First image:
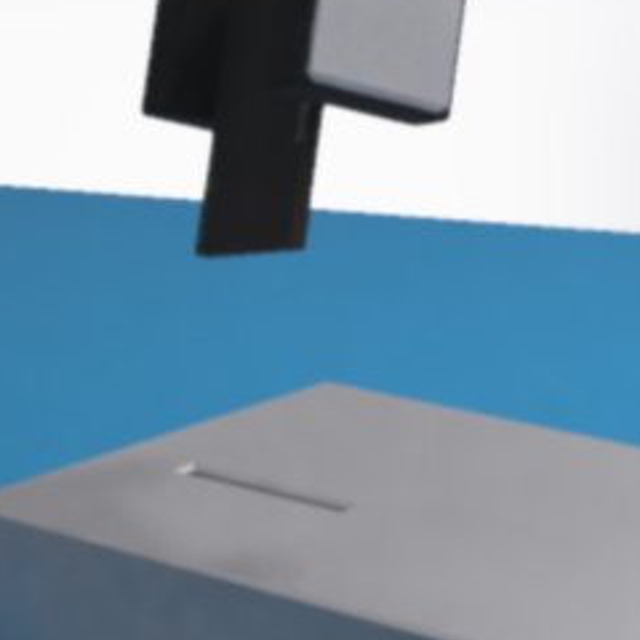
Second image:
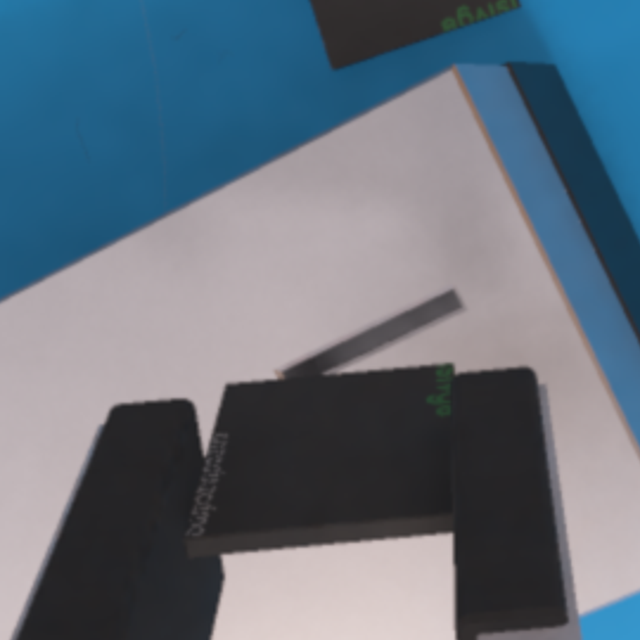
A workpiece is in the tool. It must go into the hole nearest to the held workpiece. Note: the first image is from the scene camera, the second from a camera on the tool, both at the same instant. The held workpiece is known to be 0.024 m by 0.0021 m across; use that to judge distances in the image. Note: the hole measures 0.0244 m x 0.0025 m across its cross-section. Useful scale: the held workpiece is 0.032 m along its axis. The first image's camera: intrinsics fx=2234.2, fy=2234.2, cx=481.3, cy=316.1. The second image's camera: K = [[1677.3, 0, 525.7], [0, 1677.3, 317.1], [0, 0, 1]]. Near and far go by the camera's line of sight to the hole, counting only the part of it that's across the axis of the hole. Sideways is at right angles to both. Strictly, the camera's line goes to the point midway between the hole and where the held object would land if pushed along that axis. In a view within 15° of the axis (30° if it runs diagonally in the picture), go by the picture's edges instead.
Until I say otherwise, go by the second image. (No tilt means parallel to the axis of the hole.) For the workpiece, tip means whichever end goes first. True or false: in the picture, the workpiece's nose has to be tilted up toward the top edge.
False
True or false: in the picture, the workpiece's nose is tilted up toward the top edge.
True
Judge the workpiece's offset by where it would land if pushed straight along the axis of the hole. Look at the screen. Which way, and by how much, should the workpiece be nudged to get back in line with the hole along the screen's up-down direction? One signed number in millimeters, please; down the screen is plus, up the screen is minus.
-2.5 mm
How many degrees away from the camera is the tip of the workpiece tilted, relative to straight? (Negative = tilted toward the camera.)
5°
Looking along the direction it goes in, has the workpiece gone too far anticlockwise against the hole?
No
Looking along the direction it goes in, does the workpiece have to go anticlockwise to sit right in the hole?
Yes
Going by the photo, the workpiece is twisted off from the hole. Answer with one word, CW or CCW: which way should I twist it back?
CCW
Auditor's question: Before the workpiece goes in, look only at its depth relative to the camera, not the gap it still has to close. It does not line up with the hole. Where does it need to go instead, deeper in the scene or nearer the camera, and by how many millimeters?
Deeper in the scene, 4.2 mm
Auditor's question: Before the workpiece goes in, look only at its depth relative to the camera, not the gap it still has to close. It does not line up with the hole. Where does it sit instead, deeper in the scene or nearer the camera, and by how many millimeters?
Nearer the camera, 4.2 mm
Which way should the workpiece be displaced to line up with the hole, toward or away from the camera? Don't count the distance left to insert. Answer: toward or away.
away
